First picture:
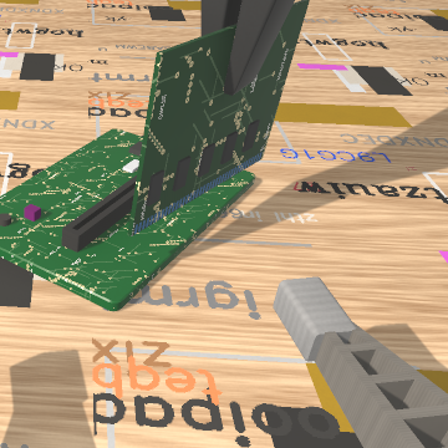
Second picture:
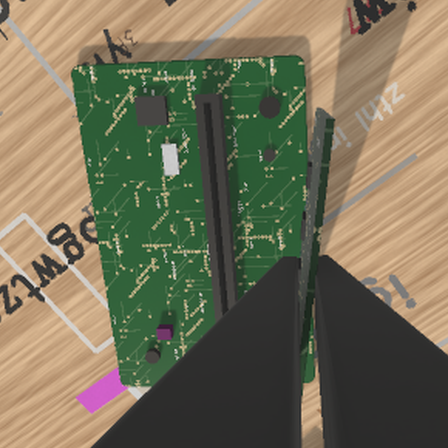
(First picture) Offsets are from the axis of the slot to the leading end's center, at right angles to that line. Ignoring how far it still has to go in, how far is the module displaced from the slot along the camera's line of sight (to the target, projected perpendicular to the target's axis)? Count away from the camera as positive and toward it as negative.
-12.7 mm
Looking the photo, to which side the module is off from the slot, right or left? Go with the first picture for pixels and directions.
Right
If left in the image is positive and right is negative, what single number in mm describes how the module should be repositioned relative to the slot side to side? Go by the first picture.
+24.4 mm
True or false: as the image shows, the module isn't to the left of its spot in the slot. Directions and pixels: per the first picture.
True
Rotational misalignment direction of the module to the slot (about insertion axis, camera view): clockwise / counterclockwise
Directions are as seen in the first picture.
clockwise
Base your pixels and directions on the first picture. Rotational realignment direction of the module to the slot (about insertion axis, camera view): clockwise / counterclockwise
counterclockwise
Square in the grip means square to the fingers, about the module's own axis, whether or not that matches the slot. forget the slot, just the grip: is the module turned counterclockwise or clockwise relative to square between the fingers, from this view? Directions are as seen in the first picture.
clockwise
